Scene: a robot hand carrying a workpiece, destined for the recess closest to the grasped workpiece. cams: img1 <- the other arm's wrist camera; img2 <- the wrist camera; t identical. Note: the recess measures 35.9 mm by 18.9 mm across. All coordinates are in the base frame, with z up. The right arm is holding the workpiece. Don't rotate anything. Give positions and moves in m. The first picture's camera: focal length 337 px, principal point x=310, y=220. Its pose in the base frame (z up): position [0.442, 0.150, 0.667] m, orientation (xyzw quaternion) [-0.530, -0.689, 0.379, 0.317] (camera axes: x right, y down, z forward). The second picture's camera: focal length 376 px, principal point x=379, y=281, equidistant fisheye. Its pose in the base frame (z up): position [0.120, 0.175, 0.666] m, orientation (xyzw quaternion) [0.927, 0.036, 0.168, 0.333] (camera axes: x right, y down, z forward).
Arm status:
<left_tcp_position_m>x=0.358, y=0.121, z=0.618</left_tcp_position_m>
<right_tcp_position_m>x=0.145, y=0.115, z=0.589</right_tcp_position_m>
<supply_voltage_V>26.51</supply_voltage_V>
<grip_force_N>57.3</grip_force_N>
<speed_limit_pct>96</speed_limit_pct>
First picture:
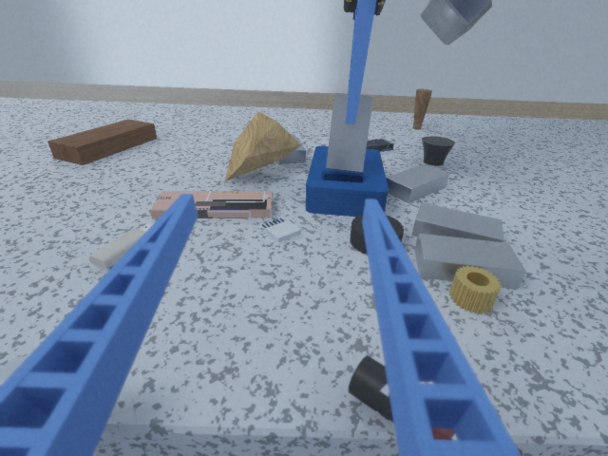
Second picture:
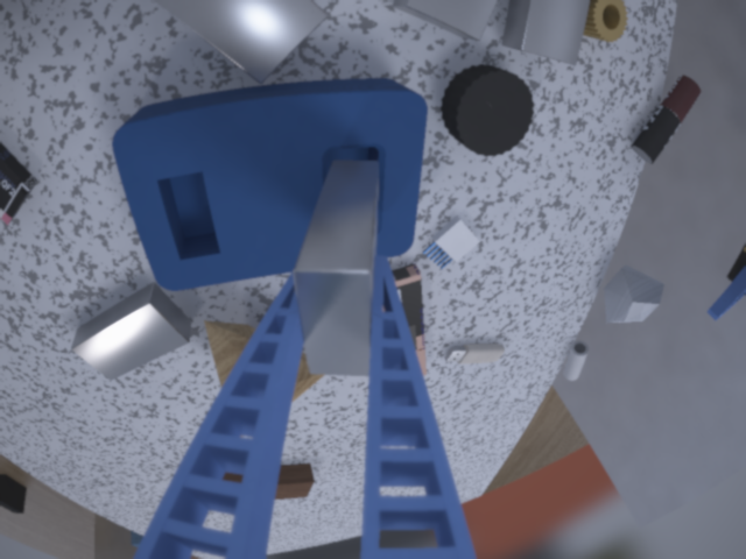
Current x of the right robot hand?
0.145 m
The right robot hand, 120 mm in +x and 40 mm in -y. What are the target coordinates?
x=0.265, y=0.075, z=0.589
